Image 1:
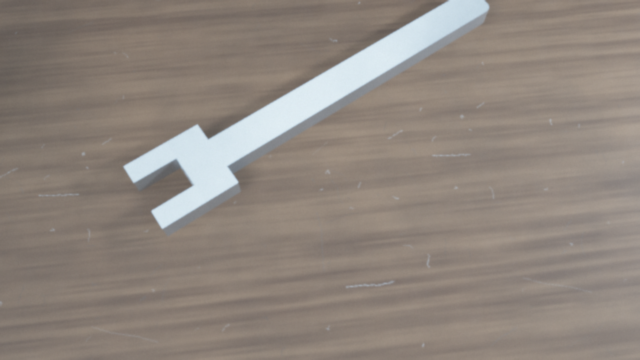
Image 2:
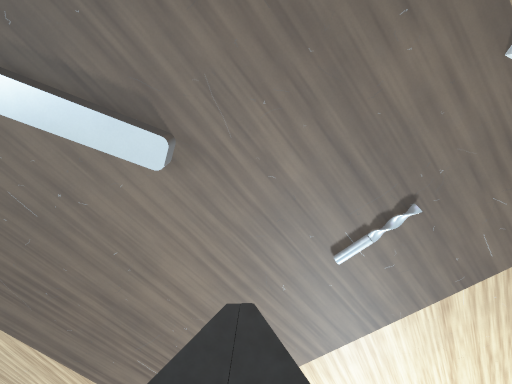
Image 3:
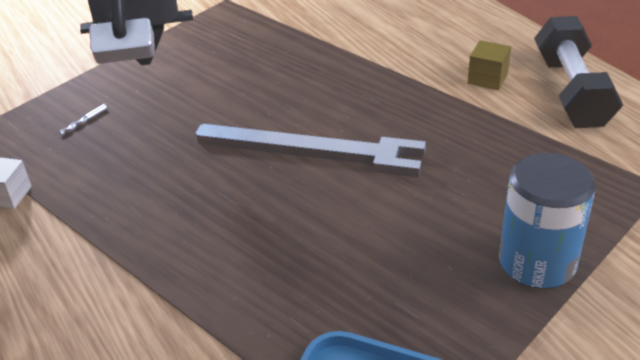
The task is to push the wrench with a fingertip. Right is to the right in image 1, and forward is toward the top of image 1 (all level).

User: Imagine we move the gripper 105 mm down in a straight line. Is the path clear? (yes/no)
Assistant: no
